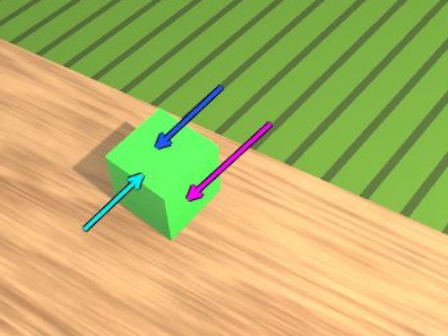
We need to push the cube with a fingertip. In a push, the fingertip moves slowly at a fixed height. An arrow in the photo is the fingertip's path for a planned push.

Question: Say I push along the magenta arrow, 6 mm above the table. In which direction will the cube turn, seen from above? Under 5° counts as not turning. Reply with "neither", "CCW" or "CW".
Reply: CW
